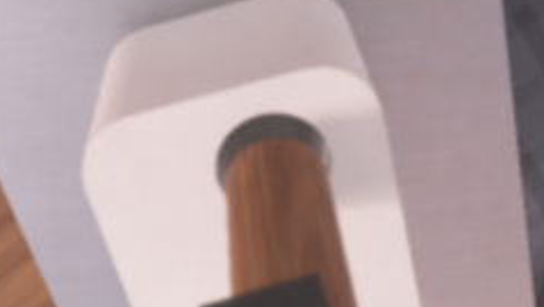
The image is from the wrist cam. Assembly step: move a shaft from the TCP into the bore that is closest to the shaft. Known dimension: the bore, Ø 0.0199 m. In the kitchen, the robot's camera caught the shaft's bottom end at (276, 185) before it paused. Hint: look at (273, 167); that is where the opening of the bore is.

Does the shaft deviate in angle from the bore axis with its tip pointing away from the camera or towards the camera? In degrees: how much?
towards, 2.2°
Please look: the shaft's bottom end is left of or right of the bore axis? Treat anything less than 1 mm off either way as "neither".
neither
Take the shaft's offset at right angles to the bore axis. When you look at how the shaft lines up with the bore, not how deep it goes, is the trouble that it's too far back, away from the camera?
Yes
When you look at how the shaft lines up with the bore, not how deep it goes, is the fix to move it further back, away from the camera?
No
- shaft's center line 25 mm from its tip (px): (288, 270)
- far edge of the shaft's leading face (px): (282, 228)
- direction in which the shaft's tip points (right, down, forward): [-0.01, -0.59, 0.81]
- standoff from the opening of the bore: 4 mm
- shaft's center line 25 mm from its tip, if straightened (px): (287, 264)
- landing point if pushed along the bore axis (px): (275, 173)
